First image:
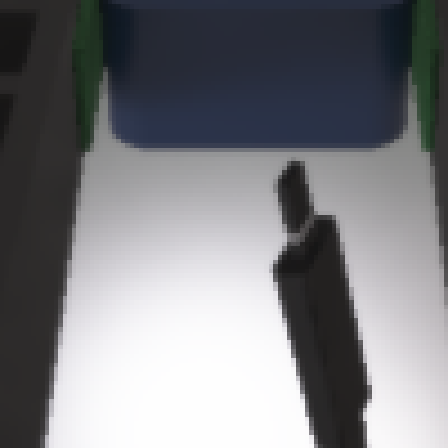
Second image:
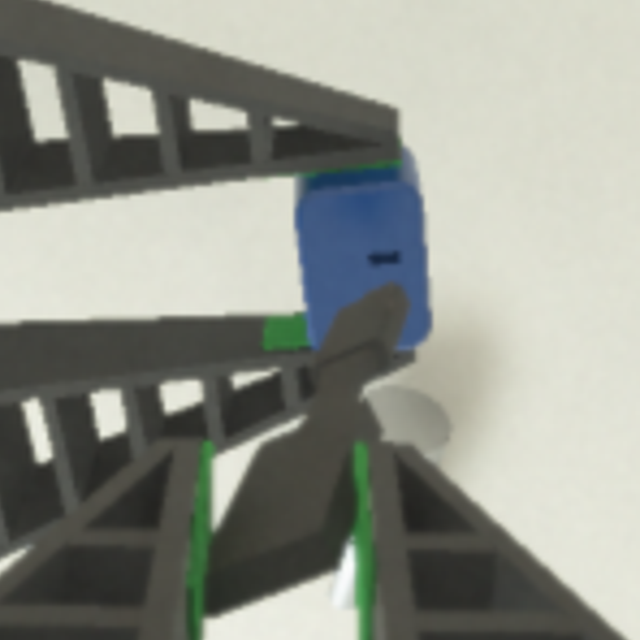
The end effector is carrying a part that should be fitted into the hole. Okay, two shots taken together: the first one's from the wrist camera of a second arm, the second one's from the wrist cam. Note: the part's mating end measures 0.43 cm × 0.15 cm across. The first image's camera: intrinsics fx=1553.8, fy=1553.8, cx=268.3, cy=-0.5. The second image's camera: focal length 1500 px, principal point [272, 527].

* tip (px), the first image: [289, 172]
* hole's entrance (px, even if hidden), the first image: [281, 68]
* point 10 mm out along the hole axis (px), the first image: [280, 148]
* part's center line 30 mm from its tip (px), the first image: [339, 403]
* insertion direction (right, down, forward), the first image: [0.00, -0.81, -0.59]
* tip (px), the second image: [380, 291]
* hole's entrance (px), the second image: [384, 258]
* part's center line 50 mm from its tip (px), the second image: [328, 419]
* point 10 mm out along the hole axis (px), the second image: [388, 289]
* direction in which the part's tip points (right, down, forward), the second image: [0.18, -0.41, 0.89]
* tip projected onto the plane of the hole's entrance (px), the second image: [377, 254]
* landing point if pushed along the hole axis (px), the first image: [290, 75]
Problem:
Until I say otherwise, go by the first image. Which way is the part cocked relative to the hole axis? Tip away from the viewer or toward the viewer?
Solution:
away
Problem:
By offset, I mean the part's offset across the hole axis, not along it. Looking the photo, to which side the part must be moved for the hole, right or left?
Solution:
Left
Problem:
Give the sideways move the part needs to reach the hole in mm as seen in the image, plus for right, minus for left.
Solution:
-0.8 mm
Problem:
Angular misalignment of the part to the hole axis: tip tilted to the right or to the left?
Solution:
left
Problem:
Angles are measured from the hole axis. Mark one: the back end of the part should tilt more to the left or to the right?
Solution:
left
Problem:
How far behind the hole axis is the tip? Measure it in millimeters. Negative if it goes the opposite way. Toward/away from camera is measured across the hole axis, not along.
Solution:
-1.0
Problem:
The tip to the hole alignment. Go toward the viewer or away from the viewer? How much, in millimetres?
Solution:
away, 1.0 mm
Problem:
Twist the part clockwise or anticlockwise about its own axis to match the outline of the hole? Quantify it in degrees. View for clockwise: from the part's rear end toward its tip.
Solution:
Hard to tell from this view: probably between 38 degrees clockwise and 4 degrees clockwise. I'd look again from closer, or from another side.
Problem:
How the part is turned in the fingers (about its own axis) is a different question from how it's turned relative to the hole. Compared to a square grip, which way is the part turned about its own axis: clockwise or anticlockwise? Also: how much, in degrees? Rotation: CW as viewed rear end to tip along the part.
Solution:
Hard to tell from this view: somewhere between 17 degrees anticlockwise and 51 degrees anticlockwise. A closer look or another angle would help.
